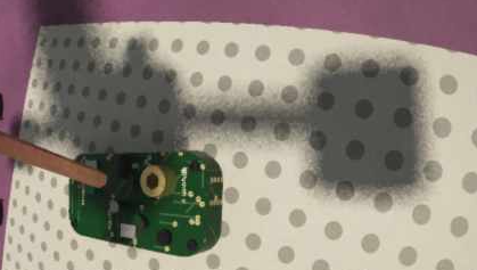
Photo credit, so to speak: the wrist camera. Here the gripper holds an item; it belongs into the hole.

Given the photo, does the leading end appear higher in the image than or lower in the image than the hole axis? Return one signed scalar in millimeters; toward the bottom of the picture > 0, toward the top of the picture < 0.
-0.5
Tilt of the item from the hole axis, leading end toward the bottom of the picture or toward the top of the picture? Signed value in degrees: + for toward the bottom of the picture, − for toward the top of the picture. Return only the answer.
14
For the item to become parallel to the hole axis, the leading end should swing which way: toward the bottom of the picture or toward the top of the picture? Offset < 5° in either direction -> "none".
up
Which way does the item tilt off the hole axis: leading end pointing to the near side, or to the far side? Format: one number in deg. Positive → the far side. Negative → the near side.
5
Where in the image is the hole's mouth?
(151, 181)
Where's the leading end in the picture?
(101, 179)
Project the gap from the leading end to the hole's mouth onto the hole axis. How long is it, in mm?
25.8 mm
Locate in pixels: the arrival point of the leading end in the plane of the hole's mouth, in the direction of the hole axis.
(152, 179)
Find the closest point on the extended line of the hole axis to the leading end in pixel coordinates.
(101, 181)
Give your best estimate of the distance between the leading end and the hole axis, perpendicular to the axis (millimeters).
0.6
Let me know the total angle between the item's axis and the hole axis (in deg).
14
